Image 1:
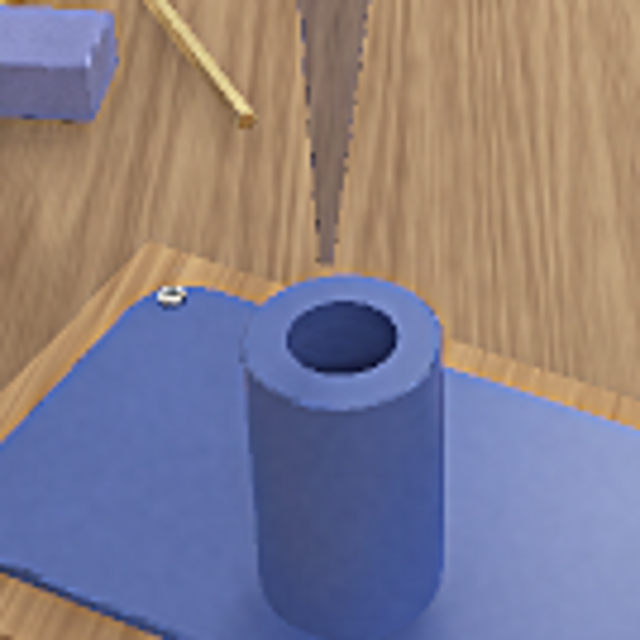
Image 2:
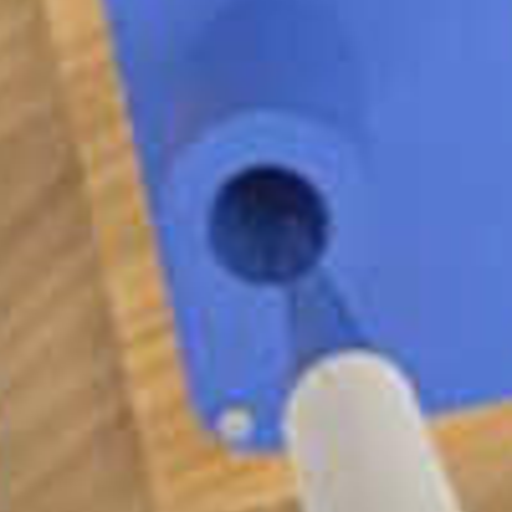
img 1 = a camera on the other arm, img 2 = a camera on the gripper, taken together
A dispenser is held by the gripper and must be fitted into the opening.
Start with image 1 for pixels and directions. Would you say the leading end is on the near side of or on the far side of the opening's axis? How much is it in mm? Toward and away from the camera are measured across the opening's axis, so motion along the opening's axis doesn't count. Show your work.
Image 1: leading end at (325, 262), opening at (342, 337)
Image 2: leading end at (286, 224), opening at (268, 225)
Let g be the gap along the axis, d the offset away from image 1's camera, and s the offset to the right in image 1
s ≈ -1.6 mm
In image 1 it looks 9.1 mm out along the axis: 0.75 g + 0.66 d = 9.1
In image 2 it looks -0.2 mm out along the axis: 0.41 g - 0.63 d + 0.65 s = -0.2
Solving: g = 8.5 mm, d = 4.2 mm
So: Far side, 4.2 mm

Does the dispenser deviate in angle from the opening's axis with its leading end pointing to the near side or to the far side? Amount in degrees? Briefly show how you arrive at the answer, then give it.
If it were straight, the dispenser would be seen about 51° from end-on
It's seen about 58° from end-on
Its rear end leans 58 - 51 = 7° to the far side, so its leading end points to the near side
So: Near side, 7 degrees

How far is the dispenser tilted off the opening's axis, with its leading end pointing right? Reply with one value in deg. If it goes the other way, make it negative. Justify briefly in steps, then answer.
Leading end at (325, 262)
30 mm back along its center line: (332, 38)
If it were straight, that would be at (316, 55)
The difference has a component of 17.1 px right
At about 8.85 px/mm, that's 17.1 / 8.85 = 1.9 mm
Its rear end leans asin(1.9 / 30) = 4° that way, so its leading end points left
So: -4
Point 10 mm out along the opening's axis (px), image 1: (339, 273)
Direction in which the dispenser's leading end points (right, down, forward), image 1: [-0.05, 0.88, 0.46]
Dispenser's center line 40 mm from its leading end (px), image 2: (353, 429)
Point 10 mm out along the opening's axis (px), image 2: (267, 269)
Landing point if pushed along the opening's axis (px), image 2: (286, 189)
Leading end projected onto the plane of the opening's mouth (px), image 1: (328, 315)

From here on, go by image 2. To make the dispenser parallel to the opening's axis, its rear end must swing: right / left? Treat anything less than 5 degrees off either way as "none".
Left

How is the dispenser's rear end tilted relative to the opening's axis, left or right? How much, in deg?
Right, 8 degrees
